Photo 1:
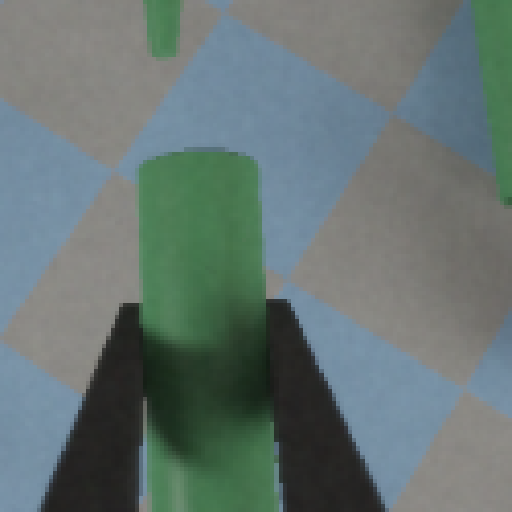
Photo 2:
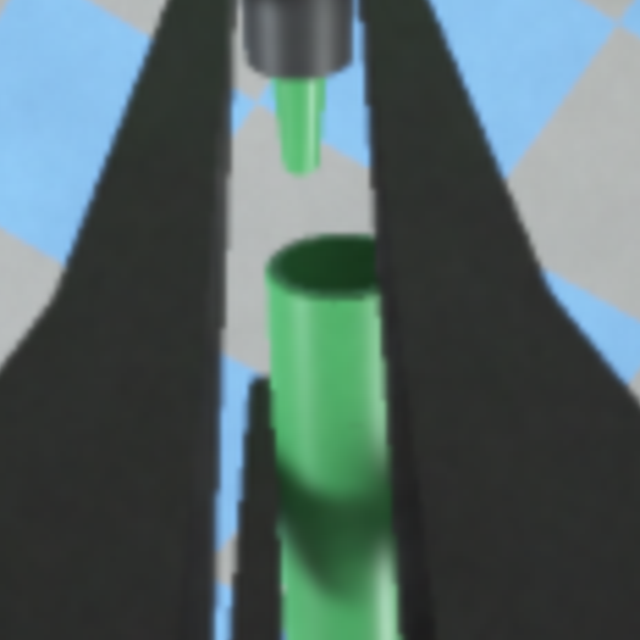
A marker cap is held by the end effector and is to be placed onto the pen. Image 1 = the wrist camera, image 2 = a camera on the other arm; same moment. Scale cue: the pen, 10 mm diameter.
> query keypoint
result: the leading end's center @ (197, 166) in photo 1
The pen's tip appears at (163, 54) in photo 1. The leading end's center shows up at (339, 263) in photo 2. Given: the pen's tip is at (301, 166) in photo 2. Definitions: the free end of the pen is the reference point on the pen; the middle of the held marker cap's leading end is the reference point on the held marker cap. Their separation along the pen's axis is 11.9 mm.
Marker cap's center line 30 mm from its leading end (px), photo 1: (210, 442)
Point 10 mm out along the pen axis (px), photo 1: (165, 144)
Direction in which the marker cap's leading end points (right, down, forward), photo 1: [-0.05, -0.96, 0.29]
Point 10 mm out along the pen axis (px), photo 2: (302, 266)
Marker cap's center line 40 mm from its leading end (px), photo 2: (352, 613)
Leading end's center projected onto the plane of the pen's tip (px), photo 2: (338, 147)
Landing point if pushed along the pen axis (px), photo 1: (195, 62)
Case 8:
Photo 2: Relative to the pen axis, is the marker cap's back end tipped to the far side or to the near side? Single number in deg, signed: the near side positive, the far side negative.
5
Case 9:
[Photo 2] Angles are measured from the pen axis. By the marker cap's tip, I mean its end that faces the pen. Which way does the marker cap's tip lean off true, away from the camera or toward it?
Away
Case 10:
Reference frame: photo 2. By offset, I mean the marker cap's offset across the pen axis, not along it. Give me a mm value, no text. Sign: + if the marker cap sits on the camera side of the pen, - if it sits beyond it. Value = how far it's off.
-3.4
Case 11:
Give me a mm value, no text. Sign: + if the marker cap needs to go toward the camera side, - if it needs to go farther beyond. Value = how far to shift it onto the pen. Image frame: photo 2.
3.4
